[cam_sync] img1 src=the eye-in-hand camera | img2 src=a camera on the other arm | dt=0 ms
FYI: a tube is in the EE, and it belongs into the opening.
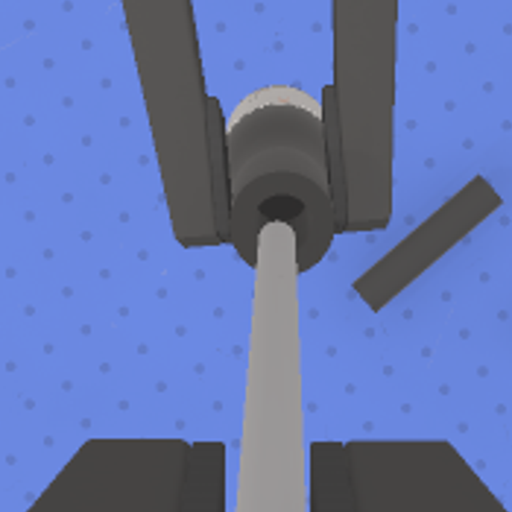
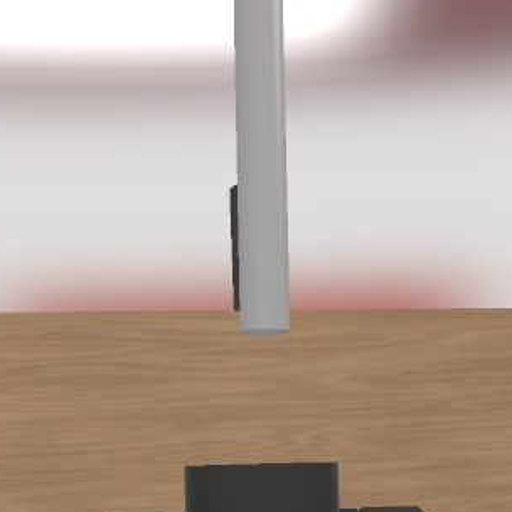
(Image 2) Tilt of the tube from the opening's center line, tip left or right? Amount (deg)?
0 deg
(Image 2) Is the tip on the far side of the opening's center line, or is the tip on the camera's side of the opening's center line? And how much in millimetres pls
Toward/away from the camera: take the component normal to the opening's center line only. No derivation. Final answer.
0 mm
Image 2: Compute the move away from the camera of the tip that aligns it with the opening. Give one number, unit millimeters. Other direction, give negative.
0
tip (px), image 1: (277, 239)
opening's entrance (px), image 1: (282, 224)
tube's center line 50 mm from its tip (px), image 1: (275, 314)
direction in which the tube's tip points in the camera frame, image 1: [0.02, -0.16, 0.99]
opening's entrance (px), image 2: (261, 464)
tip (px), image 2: (265, 332)
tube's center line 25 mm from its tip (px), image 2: (259, 60)
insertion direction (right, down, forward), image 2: [0.03, 1.00, -0.04]
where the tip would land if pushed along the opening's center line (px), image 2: (268, 464)
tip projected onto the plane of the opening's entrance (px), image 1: (276, 225)
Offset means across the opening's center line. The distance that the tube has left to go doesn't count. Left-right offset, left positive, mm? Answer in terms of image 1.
1 mm
